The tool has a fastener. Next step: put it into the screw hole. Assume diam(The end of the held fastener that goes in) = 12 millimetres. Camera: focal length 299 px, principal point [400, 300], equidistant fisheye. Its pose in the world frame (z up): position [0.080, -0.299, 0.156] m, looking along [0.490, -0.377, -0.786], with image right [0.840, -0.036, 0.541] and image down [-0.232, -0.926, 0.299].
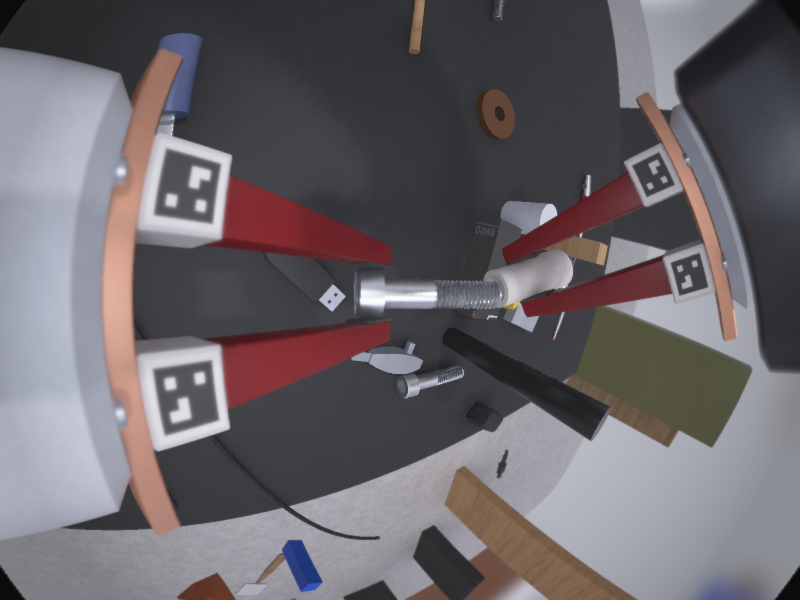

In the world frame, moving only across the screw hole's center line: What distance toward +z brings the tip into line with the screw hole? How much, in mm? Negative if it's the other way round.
-5
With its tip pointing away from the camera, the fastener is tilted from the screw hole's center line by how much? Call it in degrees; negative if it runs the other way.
-5
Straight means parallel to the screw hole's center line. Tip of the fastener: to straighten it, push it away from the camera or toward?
Away
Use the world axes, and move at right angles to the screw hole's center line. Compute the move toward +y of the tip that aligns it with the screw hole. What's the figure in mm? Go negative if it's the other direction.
0
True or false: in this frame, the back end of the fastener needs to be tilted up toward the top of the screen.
False
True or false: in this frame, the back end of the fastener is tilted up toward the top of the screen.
True
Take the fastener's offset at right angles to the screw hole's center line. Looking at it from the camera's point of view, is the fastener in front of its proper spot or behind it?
front
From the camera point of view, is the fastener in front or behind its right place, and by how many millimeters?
In front, 5 mm
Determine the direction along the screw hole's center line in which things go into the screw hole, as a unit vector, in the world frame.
[0.99, 0.09, 0.15]
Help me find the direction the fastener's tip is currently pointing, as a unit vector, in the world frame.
[0.93, -0.13, 0.36]
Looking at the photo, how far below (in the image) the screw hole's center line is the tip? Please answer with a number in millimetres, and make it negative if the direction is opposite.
2
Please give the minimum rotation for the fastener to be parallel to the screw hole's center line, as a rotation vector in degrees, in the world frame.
[-3, 12, 12]
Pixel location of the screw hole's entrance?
[495, 289]
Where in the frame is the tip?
[494, 295]
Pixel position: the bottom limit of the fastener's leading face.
[495, 308]
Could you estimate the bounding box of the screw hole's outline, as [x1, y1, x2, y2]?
[486, 275, 504, 302]
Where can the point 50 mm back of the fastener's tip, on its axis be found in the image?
[378, 293]
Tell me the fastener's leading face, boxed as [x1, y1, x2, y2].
[488, 281, 501, 308]
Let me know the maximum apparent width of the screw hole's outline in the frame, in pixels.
28 px
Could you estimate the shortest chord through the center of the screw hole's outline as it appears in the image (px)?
17 px
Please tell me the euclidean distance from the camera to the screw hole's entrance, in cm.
13.6 cm
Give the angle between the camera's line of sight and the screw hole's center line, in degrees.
52°
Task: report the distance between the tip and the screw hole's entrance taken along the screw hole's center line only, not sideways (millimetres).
5 mm
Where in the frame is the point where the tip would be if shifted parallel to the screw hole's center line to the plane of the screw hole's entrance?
[503, 292]
